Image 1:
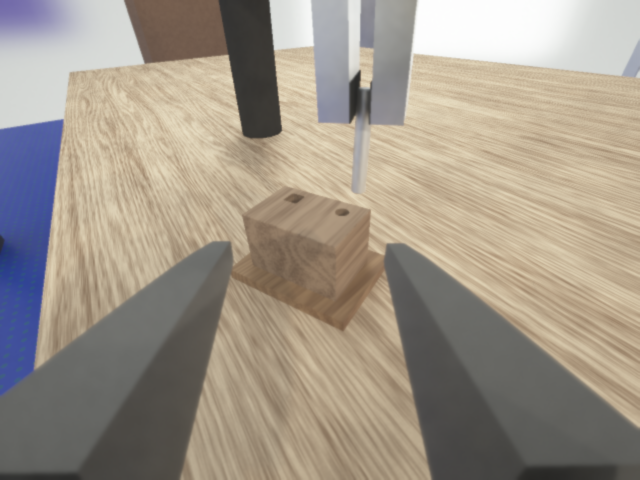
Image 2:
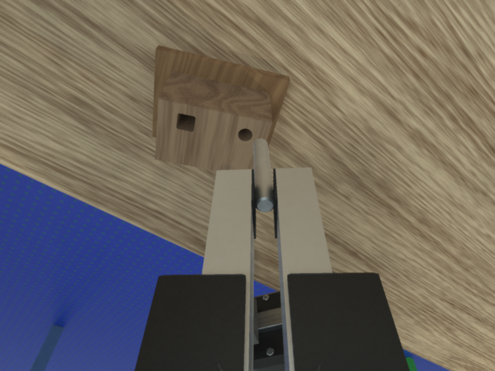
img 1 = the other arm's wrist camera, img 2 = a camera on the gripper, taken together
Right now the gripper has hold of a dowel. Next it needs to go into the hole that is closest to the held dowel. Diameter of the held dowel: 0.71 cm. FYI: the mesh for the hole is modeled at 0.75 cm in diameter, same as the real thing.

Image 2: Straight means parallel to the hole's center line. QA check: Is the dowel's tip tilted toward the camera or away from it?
The tip is tilted 5° away from the camera.
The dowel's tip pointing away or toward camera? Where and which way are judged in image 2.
away
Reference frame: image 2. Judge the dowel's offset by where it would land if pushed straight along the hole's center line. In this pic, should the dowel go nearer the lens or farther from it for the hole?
Farther
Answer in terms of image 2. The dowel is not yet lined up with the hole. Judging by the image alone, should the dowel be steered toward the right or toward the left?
Toward the left
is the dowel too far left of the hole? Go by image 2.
no
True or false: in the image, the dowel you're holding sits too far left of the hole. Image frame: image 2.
False
